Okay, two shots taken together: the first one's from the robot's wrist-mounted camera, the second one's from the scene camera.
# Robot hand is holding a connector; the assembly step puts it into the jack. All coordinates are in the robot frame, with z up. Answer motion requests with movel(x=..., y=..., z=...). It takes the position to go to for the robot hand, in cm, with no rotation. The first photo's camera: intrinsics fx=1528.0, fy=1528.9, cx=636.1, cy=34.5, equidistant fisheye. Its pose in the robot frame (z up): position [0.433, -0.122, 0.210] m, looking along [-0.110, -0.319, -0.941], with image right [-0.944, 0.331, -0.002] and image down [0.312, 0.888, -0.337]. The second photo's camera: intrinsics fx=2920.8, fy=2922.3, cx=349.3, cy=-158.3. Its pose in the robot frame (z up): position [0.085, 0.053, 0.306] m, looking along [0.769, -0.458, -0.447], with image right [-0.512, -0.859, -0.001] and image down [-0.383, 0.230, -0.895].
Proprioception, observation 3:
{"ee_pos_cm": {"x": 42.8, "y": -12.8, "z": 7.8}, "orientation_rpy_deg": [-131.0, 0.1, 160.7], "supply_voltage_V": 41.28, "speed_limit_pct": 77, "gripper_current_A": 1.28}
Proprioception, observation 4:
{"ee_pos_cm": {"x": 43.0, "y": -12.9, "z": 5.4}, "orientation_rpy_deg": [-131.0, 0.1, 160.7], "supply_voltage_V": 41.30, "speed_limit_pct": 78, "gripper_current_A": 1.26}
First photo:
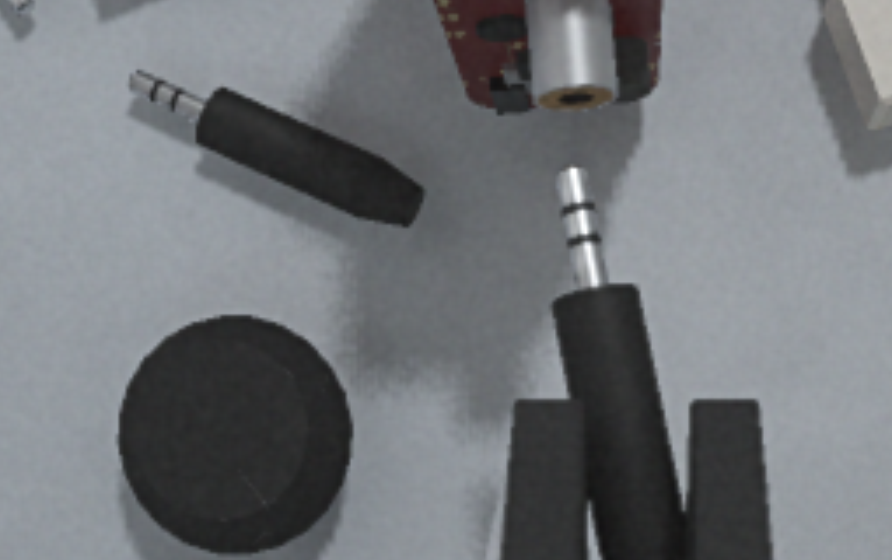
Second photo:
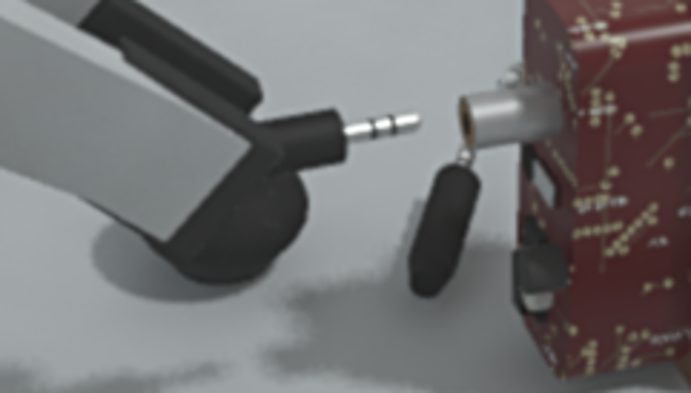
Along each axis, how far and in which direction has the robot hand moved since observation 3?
{"x": 0.2, "y": -0.1, "z": -2.4}
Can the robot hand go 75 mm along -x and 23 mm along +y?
movel(x=35.5, y=-10.6, z=5.4)
